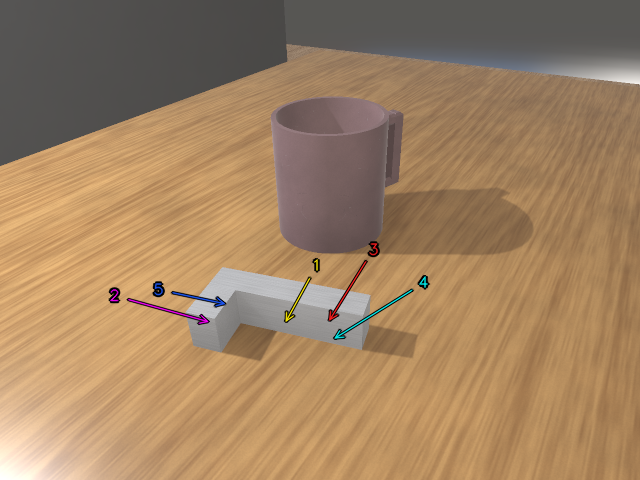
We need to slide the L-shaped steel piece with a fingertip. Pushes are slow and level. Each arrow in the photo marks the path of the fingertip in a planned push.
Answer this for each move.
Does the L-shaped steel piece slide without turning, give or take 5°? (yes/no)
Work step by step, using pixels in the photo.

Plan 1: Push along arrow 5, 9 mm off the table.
Center of mass: [273, 309]
Path: [172, 292] to [224, 303]
The line of the push goes through the center of mass.
That leaves almost no lever to turn it.
Answer: yes
